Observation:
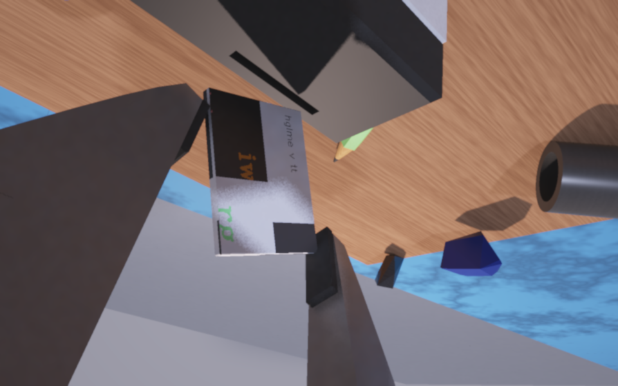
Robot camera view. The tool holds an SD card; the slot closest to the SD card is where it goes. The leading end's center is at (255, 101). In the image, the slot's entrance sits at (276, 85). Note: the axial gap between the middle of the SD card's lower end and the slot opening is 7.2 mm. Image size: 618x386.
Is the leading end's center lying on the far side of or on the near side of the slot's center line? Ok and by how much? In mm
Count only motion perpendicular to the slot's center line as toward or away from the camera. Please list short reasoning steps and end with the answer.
Leading end at (255, 101), slot at (276, 85)
Gap along the axis ≈ 7.2 mm
Pushed straight in, it lands at (261, 75)
Its miss has a component of 5.7 px to the near side
Scale that way ≈ 2.95 px/mm
Offset = 5.7 / 2.95 = 1.9 mm
So: 1.9 mm to the near side
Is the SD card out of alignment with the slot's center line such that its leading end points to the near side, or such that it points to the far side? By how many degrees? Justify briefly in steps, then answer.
If it were straight, the SD card would be seen about 54° from end-on
It's seen about 66° from end-on
Its back end leans 66 - 54 = 12° to the far side, so its leading end points to the near side
So: 12° to the near side
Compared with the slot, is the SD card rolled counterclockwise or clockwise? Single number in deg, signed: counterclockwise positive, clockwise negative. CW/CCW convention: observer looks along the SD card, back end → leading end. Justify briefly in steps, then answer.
Across its leading end, its midline runs from (205, 88) to (297, 112)
Matched to the slot, that would run from (205, 88) to (297, 112)
So it's rolled about 0°
So: 0
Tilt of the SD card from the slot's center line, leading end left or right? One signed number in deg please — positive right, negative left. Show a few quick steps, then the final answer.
Leading end at (255, 101)
30 mm back along its center line: (269, 244)
If it were straight, that would be at (223, 233)
The difference has a component of 48.4 px right
At about 5.36 px/mm, that's 48.4 / 5.36 = 9.0 mm
Its back end leans asin(9.0 / 30) = 17° that way, so its leading end points left
So: -17
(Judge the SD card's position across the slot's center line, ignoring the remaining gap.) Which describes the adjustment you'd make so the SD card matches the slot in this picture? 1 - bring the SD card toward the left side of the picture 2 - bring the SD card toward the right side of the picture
2
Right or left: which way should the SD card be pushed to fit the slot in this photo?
It should be pushed to the right.
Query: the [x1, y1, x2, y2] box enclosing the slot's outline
[228, 50, 319, 115]
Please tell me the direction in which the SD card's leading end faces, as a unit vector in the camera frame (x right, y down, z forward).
[-0.12, -0.97, 0.22]
